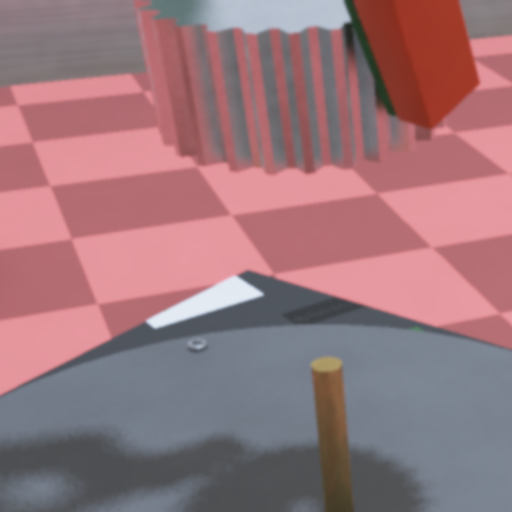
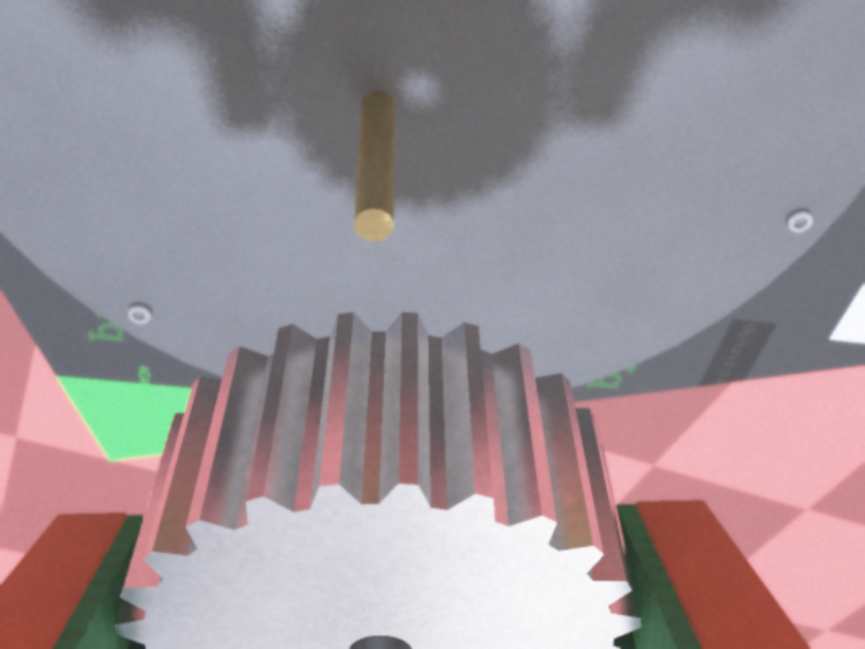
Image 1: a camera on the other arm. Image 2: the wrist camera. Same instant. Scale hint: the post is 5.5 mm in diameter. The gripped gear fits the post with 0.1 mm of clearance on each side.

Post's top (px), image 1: [326, 364]
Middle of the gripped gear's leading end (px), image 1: [305, 119]
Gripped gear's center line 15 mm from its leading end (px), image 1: [294, 22]
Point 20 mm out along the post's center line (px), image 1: [317, 260]
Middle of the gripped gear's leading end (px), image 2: [386, 479]
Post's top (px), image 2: [373, 225]
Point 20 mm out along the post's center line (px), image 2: [370, 321]
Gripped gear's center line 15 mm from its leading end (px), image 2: [382, 605]
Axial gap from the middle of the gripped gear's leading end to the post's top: 42.9 mm
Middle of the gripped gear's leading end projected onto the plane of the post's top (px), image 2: [390, 235]
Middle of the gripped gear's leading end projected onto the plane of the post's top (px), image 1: [326, 356]

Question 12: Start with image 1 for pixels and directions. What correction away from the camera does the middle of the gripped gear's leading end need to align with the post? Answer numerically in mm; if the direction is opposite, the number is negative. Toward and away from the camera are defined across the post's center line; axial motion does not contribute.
-2.9

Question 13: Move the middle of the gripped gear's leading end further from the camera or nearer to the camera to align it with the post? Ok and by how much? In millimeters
Nearer, 2.9 mm

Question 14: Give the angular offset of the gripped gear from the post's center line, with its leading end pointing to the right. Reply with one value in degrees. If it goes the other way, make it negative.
2

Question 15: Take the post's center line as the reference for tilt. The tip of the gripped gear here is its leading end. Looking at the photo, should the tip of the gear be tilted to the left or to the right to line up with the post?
To the left.

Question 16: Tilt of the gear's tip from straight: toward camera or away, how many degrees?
Away, 2°

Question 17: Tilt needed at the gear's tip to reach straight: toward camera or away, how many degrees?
Toward, 2°

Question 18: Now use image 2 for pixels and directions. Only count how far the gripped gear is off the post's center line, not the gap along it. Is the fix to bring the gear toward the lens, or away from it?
Toward the lens, 1.7 mm.
